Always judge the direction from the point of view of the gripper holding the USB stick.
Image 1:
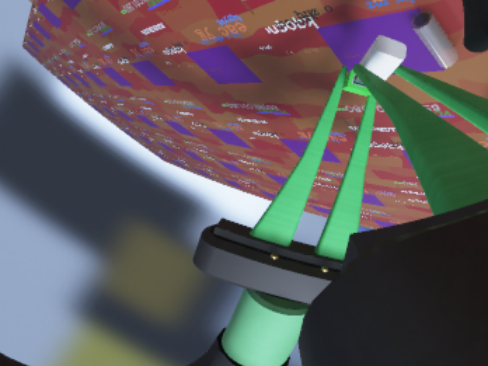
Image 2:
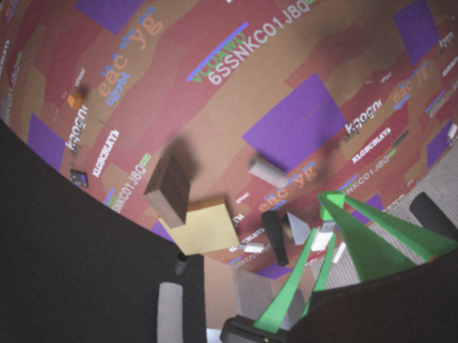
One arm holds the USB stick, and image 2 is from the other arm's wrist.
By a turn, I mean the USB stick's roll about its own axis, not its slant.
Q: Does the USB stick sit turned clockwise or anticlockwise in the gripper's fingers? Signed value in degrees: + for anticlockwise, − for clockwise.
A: -24
